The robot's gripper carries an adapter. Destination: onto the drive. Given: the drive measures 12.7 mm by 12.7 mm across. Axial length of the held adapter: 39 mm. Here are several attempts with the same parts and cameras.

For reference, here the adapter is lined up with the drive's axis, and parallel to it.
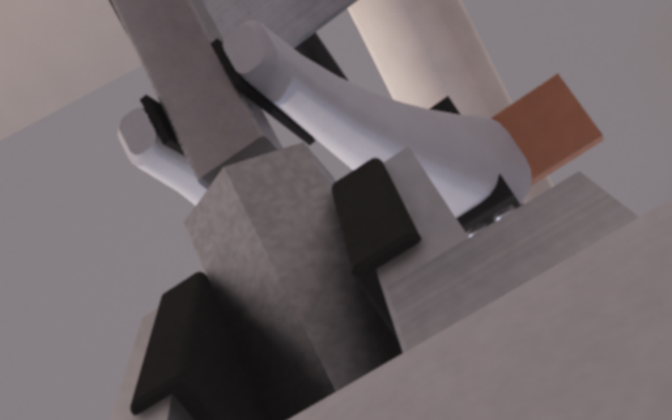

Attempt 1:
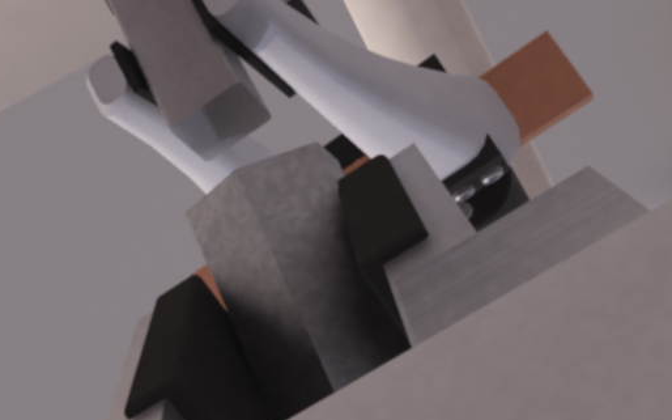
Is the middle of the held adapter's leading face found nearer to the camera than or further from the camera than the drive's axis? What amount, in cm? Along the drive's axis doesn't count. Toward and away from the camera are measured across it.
further, 0.46 cm
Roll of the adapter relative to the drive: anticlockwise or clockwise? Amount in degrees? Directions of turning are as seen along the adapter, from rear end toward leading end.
0°
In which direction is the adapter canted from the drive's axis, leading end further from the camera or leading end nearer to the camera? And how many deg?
nearer, 14°
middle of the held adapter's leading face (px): (262, 184)

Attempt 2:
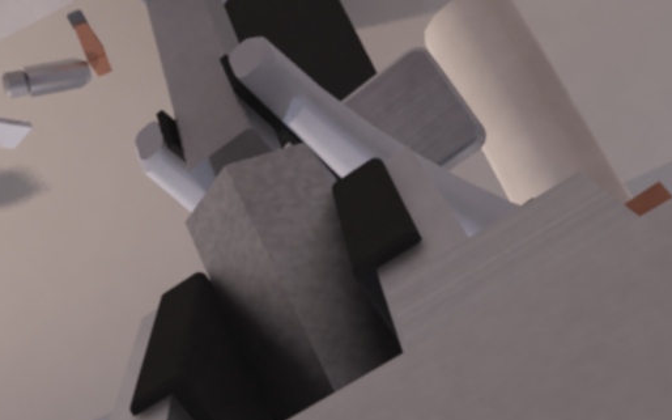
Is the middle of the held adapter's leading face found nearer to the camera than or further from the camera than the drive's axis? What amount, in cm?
further, 0.08 cm
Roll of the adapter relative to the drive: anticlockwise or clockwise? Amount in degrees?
clockwise, 3°
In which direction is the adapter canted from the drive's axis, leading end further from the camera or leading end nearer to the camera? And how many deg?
nearer, 19°
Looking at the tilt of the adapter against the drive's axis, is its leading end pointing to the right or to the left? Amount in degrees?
left, 6°
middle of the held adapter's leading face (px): (260, 197)
